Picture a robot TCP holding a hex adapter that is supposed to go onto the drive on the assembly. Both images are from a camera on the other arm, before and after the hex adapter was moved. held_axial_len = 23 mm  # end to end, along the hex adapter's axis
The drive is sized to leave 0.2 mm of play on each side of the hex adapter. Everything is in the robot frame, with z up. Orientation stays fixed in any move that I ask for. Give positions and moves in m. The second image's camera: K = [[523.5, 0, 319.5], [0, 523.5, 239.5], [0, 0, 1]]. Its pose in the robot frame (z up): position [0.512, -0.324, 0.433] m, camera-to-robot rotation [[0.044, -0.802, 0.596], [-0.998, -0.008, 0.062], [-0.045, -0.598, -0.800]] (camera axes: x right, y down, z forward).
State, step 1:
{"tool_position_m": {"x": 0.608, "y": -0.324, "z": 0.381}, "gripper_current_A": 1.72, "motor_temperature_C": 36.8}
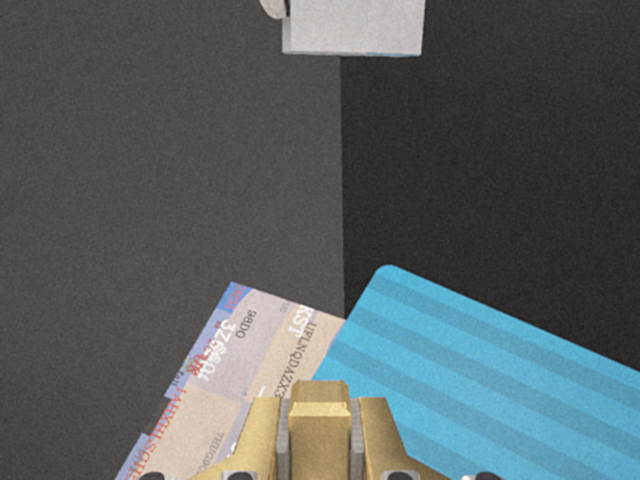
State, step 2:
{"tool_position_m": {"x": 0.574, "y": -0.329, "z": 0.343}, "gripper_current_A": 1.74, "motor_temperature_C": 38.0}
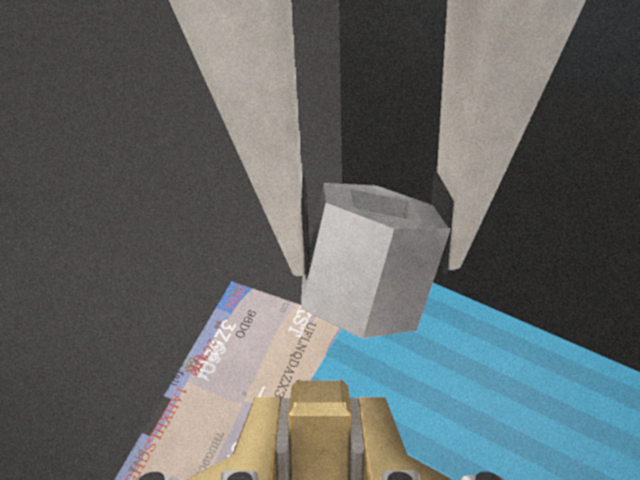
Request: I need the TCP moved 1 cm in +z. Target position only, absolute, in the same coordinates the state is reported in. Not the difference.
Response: {"x": 0.574, "y": -0.329, "z": 0.353}

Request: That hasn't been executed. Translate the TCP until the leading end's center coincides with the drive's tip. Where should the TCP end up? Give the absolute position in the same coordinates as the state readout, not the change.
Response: {"x": 0.559, "y": -0.321, "z": 0.333}

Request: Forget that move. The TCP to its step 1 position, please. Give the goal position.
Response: {"x": 0.608, "y": -0.324, "z": 0.381}
